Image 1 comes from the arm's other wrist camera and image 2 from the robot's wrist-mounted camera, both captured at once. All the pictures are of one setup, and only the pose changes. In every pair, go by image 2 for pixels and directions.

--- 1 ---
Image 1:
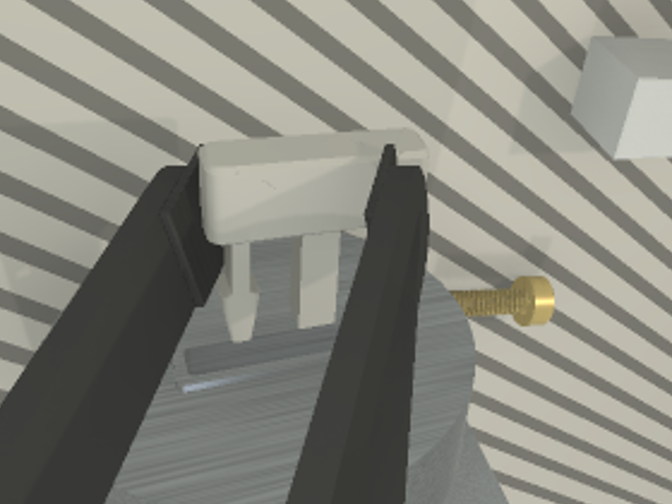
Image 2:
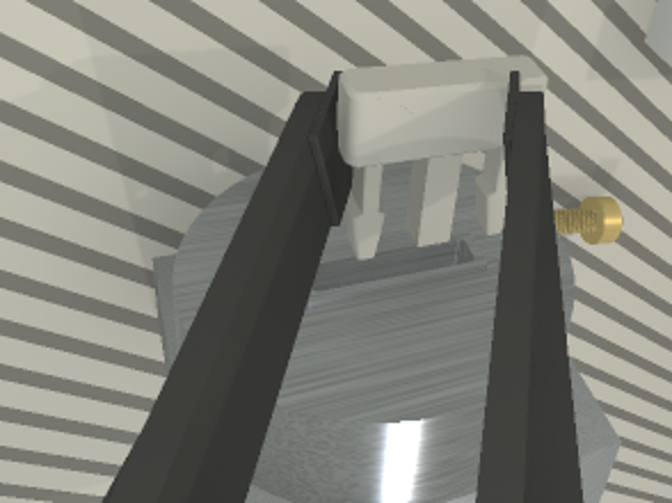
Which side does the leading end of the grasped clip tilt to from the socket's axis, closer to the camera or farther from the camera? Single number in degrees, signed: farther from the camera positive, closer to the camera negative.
0.0

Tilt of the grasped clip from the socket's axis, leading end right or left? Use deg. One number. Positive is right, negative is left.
0.1

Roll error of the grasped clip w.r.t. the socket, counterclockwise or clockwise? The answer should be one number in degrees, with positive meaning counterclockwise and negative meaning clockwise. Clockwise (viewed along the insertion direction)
0.6

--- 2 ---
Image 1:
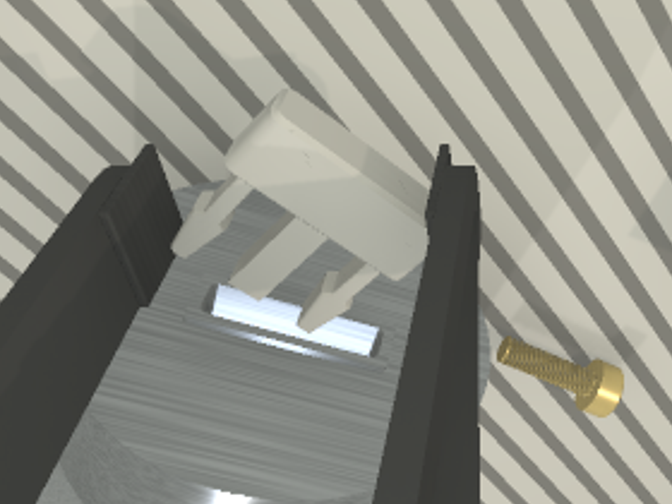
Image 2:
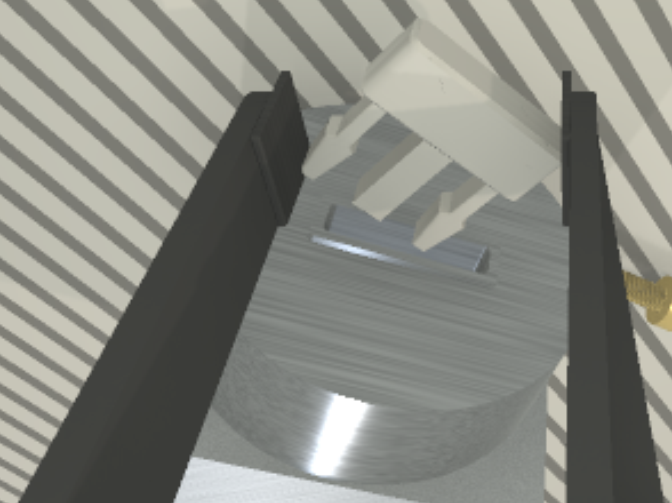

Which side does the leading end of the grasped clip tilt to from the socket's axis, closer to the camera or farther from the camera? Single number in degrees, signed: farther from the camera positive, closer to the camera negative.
-3.1

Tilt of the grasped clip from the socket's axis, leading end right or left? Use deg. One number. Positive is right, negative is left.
-23.0

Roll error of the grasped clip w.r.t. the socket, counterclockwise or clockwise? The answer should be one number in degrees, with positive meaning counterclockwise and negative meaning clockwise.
0.0

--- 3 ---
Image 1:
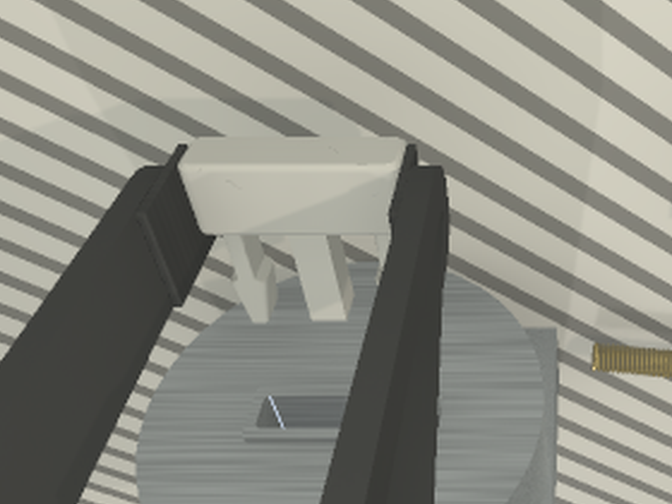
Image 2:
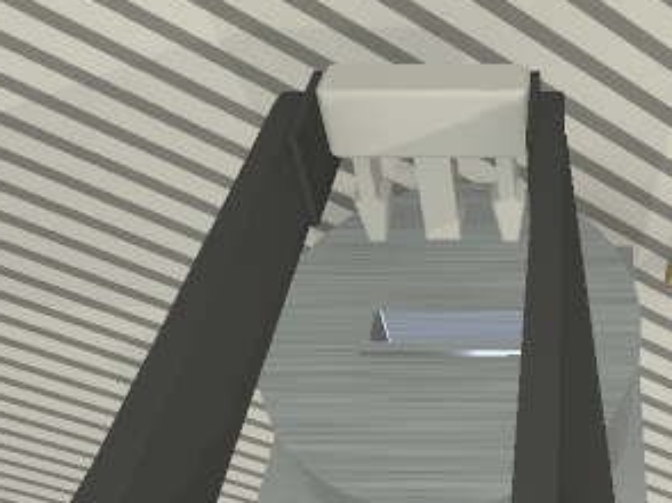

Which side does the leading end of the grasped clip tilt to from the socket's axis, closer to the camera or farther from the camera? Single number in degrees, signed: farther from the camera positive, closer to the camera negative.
-4.0

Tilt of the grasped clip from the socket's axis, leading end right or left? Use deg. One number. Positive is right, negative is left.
-1.3

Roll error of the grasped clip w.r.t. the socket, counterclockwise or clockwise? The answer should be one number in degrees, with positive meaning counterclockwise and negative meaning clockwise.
0.0

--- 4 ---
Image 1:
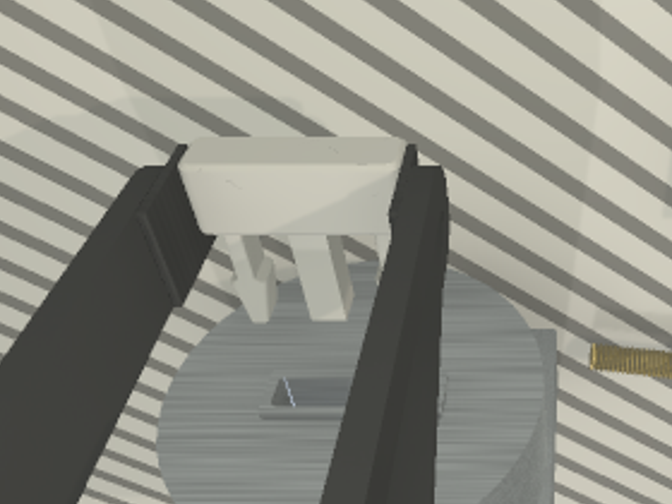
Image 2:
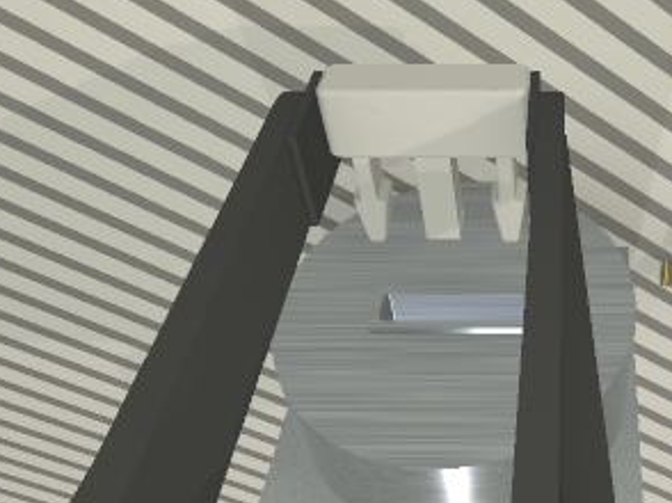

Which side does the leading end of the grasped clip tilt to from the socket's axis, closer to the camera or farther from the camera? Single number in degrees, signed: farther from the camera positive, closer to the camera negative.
0.0

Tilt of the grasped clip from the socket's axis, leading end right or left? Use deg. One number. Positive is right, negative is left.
0.0

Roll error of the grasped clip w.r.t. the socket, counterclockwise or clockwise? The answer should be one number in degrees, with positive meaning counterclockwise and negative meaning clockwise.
0.0

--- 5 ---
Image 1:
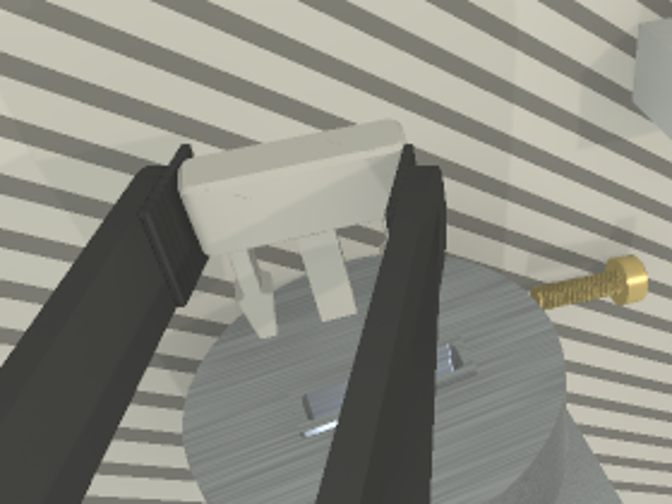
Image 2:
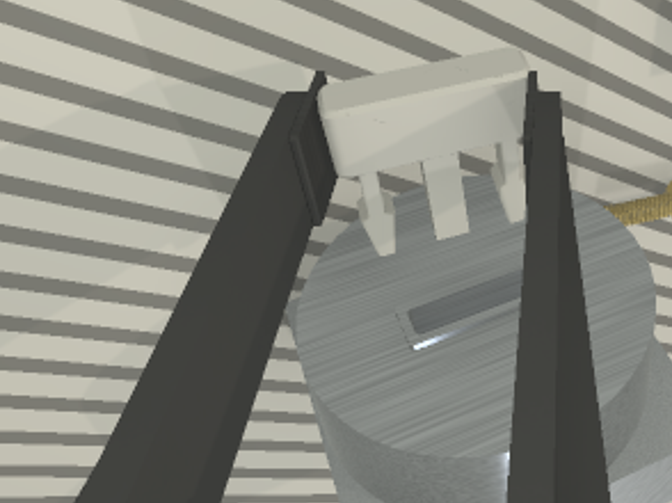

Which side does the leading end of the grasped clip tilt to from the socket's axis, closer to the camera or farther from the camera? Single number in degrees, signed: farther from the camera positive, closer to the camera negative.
1.2

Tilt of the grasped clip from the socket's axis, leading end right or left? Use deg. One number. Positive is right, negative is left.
1.2

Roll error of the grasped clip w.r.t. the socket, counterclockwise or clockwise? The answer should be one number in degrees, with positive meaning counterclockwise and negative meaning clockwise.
-7.1

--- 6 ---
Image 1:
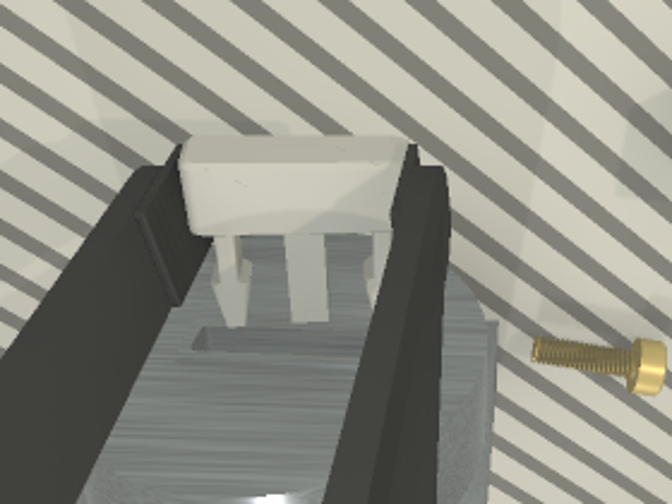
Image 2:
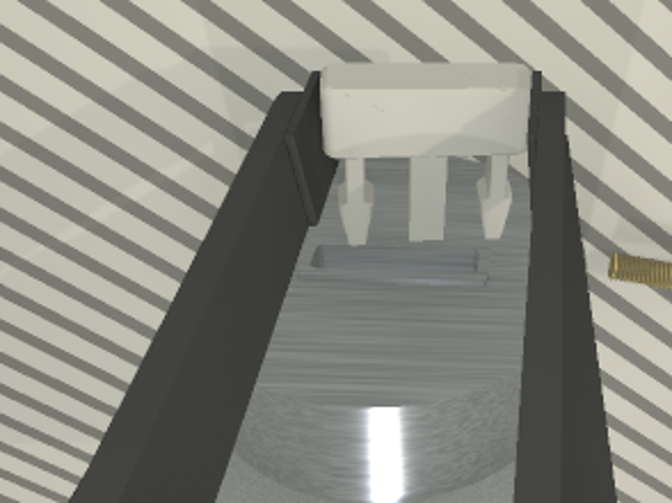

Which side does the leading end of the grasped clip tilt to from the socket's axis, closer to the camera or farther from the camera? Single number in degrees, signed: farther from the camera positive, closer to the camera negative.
6.8

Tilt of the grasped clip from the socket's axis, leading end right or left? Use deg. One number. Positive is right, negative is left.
-2.1

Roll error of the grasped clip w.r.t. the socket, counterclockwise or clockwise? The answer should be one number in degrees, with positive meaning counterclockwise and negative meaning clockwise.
10.0
